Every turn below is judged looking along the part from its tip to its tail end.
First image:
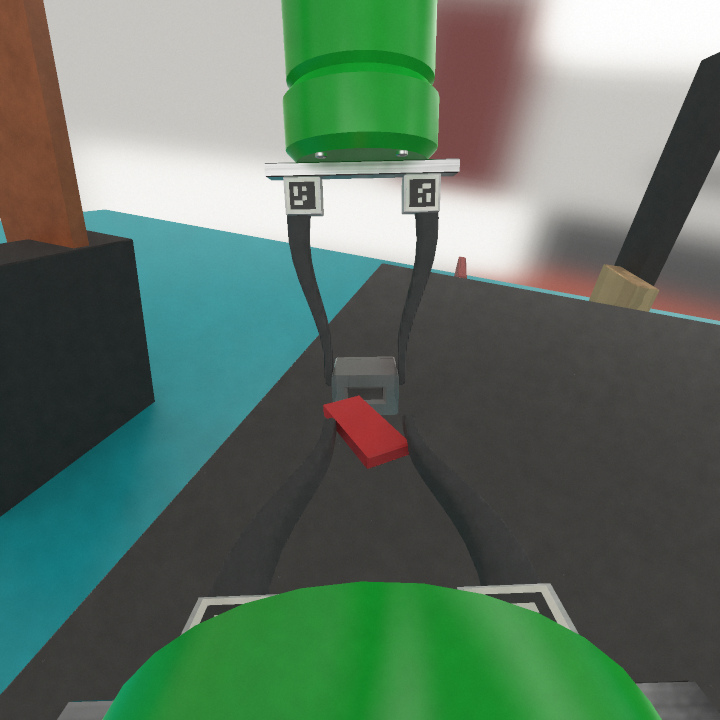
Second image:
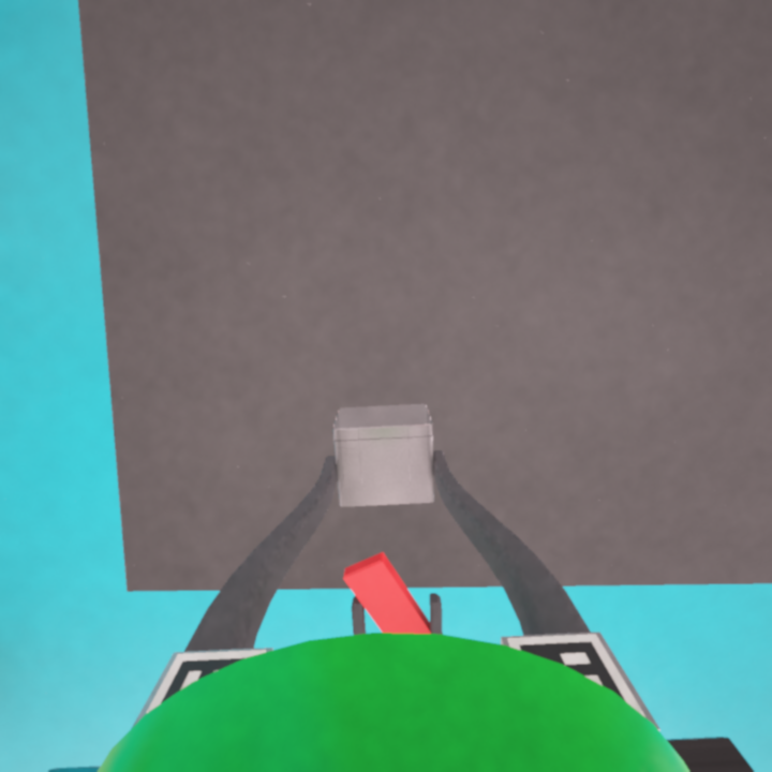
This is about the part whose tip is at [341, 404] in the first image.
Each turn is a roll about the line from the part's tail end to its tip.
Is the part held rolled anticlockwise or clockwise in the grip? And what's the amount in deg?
Anticlockwise, 0.8 degrees
